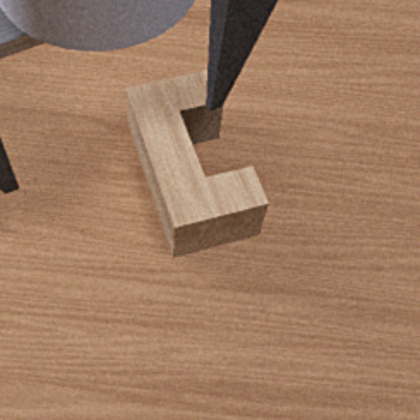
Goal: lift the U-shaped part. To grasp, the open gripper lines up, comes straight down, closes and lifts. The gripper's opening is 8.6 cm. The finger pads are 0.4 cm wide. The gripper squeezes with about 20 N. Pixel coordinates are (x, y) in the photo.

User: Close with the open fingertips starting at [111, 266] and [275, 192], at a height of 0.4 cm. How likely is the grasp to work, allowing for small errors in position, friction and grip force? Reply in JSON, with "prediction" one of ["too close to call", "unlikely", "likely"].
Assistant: {"prediction": "likely"}
